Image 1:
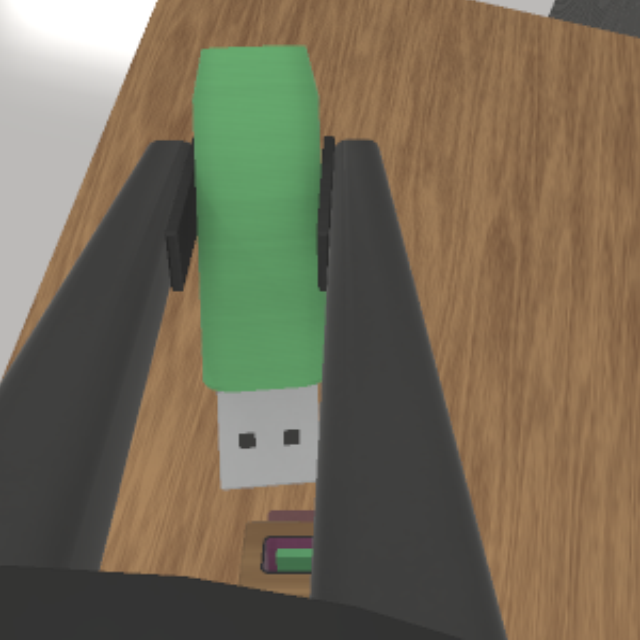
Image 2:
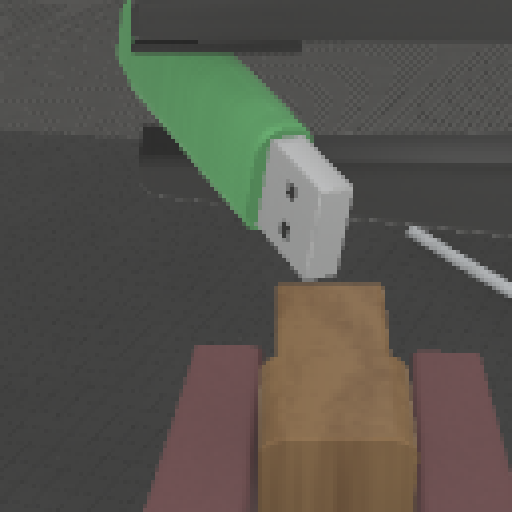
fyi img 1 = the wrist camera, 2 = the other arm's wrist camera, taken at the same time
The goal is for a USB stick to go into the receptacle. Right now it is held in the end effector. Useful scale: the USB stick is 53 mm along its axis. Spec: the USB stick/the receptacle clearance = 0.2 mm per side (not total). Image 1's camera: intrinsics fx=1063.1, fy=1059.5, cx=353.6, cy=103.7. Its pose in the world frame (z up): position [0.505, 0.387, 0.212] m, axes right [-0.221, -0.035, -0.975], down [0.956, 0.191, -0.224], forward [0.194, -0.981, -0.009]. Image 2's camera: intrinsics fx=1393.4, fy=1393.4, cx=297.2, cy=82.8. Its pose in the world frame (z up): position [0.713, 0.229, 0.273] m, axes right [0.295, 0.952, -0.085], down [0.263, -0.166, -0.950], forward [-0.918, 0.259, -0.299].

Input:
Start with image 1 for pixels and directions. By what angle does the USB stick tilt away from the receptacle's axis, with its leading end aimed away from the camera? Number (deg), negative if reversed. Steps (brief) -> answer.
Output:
If it were straight, the USB stick would be seen about 42° from end-on
It's seen about 71° from end-on
Its back end leans 71 - 42 = 29° further from the camera, so its leading end points nearer to the camera
Answer: -29
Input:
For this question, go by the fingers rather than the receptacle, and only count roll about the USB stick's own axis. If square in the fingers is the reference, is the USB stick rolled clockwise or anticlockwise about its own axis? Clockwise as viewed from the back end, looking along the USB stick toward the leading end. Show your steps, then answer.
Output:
Across its leading end, its midline runs from [220, 484] to [319, 475]
Square in the fingers, that would run from [221, 481] to [319, 478]
So it's rolled about 9° anticlockwise
Answer: Anticlockwise
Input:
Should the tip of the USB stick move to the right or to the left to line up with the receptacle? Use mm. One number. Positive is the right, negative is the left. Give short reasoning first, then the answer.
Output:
Leading end at [270, 480], receptacle at [313, 554]
Gap along the axis ≈ 13.9 mm
Pushed straight in, it lands at [275, 557]
Its miss has a component of 37.9 px to the left
Scale that way ≈ 7.88 px/mm
Offset = 37.9 / 7.88 = 4.8 mm
Answer: 4.8
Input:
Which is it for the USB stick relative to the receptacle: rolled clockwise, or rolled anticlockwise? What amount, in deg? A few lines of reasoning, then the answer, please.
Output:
Across its leading end, its midline runs from [220, 484] to [319, 475]
Matched to the receptacle, that would run from [221, 481] to [319, 478]
So it's rolled about 9° anticlockwise
Answer: Anticlockwise, 9 degrees
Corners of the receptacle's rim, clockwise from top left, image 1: [266, 538], [362, 538], [362, 571], [263, 571]
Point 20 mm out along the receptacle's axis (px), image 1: [308, 440]
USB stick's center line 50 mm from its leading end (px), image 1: [254, 68]
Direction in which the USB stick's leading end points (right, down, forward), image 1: [0.04, 1.00, 0.00]
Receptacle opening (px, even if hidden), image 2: [328, 350]
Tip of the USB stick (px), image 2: [329, 235]
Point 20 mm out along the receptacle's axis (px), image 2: [323, 237]
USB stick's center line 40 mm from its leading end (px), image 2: [179, 71]
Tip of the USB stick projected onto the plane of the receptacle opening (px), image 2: [333, 314]
